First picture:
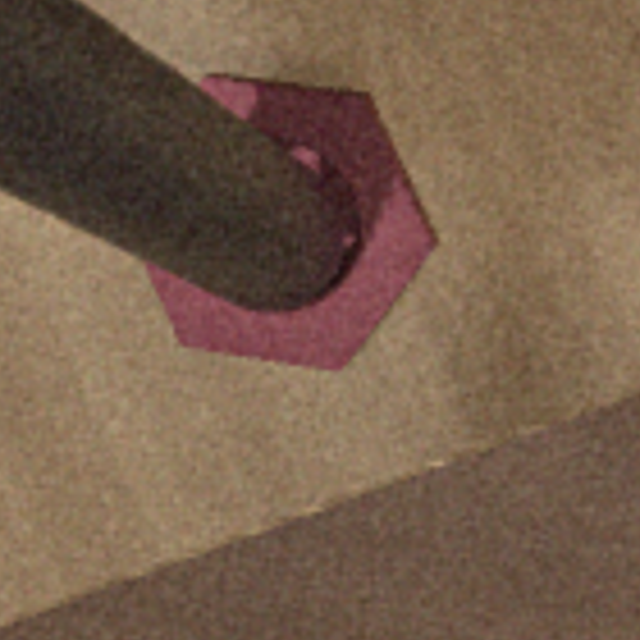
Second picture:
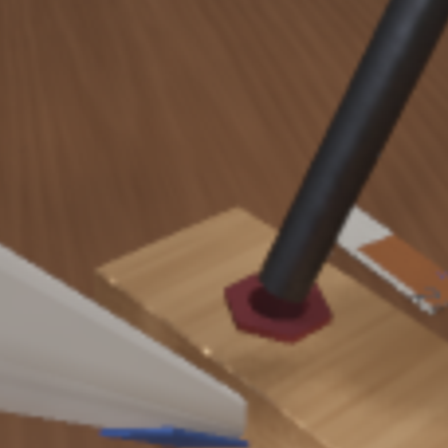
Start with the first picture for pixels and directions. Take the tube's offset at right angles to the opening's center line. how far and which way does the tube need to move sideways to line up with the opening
0.6 mm left
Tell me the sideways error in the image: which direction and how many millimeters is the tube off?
Right, 0.6 mm
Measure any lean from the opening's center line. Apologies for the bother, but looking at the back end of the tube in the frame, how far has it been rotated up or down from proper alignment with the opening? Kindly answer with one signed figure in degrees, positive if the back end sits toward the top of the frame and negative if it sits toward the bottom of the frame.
+19°
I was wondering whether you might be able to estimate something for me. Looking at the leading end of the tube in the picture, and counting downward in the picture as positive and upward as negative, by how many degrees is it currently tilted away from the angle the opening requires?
+19°
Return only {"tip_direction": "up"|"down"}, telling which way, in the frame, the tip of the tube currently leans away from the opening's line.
{"tip_direction": "down"}
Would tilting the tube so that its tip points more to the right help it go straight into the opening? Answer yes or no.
no
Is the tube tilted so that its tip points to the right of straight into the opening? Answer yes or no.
yes
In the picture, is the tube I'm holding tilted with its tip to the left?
No
